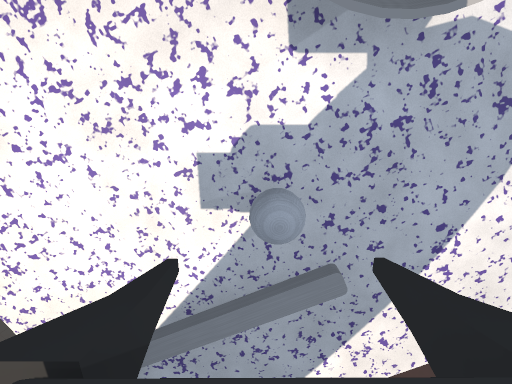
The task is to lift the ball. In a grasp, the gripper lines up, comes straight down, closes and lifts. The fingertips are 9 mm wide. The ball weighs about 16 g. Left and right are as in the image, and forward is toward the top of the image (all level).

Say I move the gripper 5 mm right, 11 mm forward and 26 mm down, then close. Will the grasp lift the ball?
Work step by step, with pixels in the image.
Open fingertips: (198, 224) and (362, 223)
Their height above the table: 32 mm
Way in: clear.
The fingers overlap it by 5 mm from their tips.
They meet a corner or a slope.
That's too steep for friction to hold.
Answer: No

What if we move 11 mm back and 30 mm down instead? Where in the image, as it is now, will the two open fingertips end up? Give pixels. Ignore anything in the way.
(194, 253) and (348, 252)
